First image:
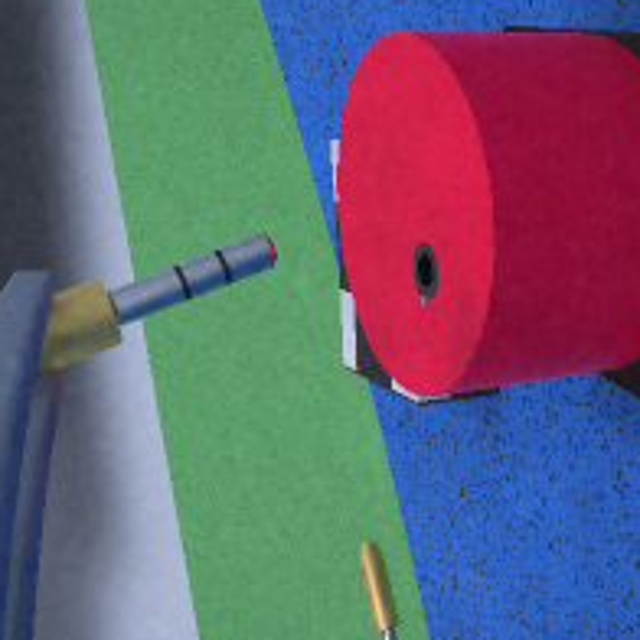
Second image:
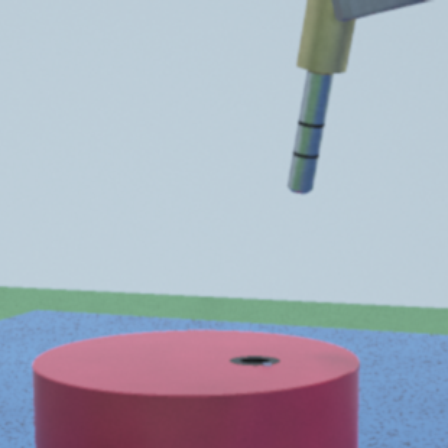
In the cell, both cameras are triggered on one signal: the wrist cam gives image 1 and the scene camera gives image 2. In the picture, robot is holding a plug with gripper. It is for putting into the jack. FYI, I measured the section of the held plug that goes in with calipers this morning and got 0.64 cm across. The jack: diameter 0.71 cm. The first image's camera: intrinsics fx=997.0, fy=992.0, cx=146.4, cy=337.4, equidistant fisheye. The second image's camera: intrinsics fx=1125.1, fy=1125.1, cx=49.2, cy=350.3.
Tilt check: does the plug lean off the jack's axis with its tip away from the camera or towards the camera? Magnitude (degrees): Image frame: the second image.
Away, 12°
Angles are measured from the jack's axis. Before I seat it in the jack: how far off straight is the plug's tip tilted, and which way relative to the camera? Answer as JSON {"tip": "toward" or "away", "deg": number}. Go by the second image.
{"tip": "away", "deg": 12}
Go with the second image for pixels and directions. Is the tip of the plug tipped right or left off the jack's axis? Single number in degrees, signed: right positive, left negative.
-9
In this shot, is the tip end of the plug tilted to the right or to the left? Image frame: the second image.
It's tilted to the left.
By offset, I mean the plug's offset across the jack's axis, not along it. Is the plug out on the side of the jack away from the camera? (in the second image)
Yes
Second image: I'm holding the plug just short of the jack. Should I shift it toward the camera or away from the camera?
I should shift it toward the camera.
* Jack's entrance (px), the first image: (425, 271)
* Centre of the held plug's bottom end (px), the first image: (271, 248)
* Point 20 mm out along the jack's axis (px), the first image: (335, 279)
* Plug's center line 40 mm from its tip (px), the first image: (54, 332)
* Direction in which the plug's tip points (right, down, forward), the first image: [0.93, -0.36, 0.10]
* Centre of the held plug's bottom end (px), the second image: (299, 191)
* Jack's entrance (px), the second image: (254, 360)
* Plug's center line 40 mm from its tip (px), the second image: (328, 24)
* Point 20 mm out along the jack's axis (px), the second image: (254, 277)
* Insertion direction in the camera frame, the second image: [0.03, 0.98, 0.19]
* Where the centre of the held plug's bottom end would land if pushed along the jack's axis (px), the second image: (298, 345)
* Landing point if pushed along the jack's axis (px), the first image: (469, 231)
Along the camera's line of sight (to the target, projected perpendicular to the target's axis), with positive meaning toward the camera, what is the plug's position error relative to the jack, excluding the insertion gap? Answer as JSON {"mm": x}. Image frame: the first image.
{"mm": 21}
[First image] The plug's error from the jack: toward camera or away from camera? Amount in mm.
Toward camera, 21 mm.
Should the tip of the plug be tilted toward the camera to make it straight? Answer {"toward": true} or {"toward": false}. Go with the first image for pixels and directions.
{"toward": false}
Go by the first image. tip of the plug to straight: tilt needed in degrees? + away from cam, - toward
+2°
